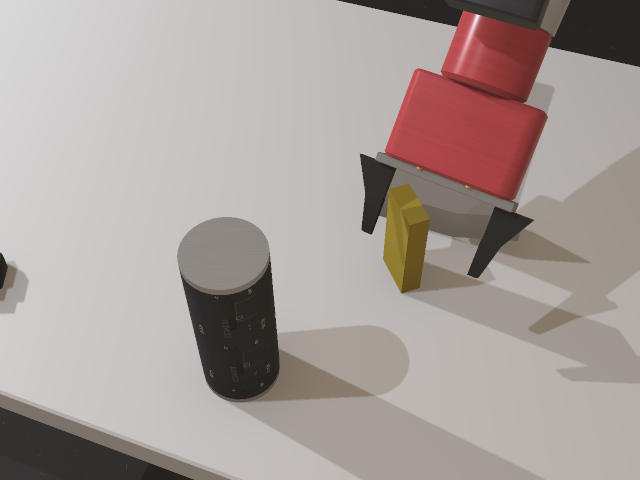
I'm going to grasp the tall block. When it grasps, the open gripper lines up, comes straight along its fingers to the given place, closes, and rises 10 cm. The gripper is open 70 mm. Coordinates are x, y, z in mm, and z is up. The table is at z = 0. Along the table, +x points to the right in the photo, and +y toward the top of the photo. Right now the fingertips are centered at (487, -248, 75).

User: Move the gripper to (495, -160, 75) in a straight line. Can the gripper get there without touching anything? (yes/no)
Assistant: yes
